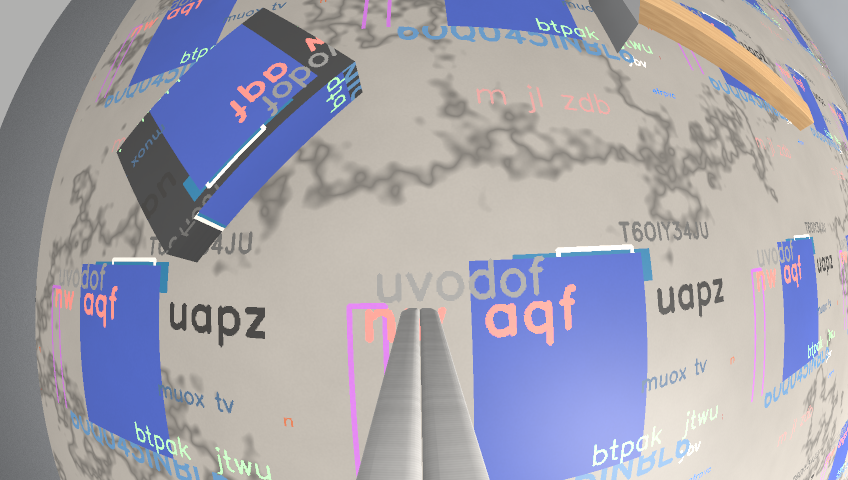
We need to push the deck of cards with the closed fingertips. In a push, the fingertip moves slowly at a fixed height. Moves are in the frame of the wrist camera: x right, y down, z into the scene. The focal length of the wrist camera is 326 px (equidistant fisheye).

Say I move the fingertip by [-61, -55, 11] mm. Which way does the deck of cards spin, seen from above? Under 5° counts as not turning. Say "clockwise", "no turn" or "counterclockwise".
no turn

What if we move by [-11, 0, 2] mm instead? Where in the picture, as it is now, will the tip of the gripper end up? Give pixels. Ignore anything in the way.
[377, 311]

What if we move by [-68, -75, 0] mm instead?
[216, 71]
